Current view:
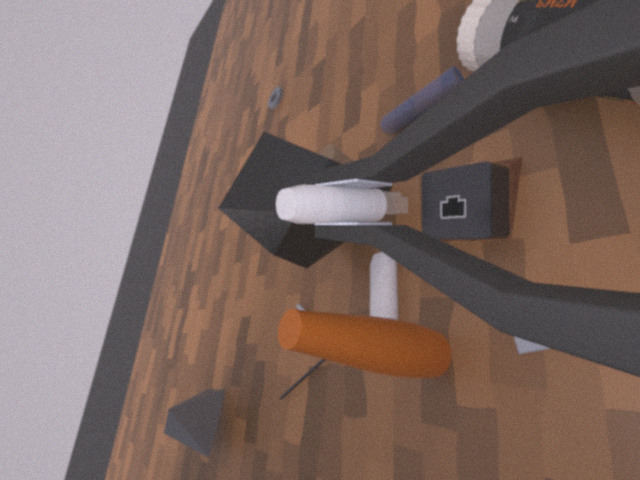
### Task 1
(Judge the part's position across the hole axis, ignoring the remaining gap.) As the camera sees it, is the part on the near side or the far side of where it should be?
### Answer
the far side

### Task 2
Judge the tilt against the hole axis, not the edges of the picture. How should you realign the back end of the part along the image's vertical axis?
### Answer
Tilt it up

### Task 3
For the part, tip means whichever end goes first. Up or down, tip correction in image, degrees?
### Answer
Down 2.6°
